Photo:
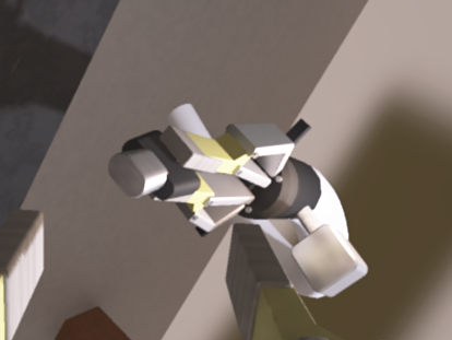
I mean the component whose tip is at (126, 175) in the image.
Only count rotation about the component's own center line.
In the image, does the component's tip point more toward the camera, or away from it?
toward

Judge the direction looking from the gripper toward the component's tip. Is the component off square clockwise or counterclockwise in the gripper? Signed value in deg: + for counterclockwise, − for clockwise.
6

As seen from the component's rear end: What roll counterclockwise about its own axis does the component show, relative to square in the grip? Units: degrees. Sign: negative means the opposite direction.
6
